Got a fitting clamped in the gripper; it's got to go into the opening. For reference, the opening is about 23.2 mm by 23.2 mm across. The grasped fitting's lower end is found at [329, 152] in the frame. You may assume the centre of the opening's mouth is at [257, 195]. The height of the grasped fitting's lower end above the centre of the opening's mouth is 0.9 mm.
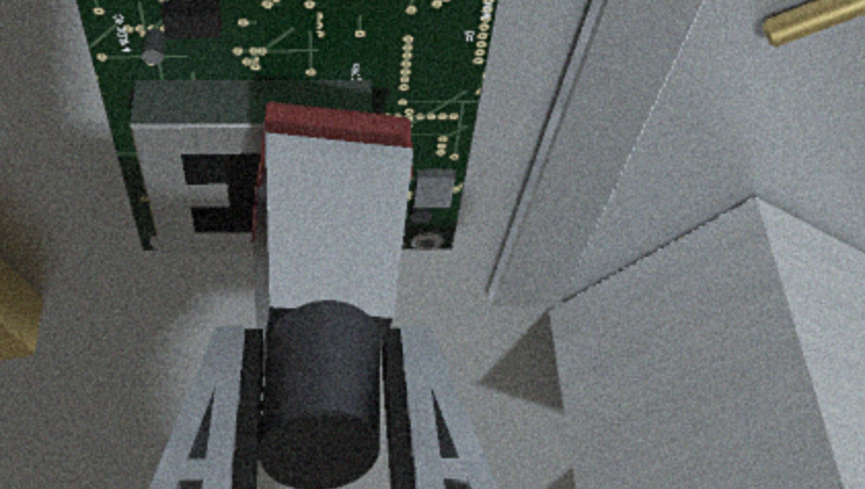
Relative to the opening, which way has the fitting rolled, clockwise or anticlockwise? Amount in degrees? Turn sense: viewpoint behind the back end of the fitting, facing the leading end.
clockwise, 7.4°
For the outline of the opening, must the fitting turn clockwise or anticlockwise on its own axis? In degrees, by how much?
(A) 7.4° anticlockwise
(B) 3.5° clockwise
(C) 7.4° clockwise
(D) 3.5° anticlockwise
A
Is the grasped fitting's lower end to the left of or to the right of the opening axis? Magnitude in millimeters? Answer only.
right, 11.5 mm
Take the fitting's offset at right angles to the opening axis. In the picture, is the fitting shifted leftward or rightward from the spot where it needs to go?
It's shifted rightward.
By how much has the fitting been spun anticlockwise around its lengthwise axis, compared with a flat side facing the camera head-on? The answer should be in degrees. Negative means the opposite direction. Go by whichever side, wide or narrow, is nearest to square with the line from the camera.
-6.2
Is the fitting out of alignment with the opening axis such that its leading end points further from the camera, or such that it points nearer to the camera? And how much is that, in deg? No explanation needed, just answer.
further, 2.2°
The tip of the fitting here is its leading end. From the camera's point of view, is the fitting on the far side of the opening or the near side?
The near side
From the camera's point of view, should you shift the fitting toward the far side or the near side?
The far side
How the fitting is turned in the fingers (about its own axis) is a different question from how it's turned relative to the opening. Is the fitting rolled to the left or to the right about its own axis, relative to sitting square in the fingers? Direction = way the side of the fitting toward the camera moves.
right
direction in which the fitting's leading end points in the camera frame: [0.03, -0.78, 0.62]
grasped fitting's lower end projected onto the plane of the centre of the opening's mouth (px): [329, 147]
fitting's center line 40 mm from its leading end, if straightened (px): [332, 391]
